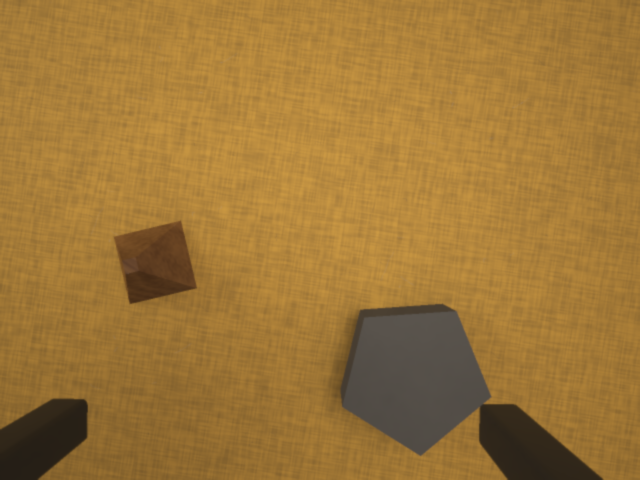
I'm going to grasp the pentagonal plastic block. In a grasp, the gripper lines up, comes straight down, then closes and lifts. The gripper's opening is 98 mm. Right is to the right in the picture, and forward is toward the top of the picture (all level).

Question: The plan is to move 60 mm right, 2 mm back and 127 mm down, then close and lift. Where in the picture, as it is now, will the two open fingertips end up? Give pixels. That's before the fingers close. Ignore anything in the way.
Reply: (325, 322) and (497, 324)

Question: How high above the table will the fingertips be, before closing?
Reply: 15 mm

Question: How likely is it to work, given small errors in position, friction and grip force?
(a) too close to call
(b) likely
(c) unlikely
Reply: b

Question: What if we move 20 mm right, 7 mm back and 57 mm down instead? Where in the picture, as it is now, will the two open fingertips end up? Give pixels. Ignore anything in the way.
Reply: (223, 373) and (472, 375)
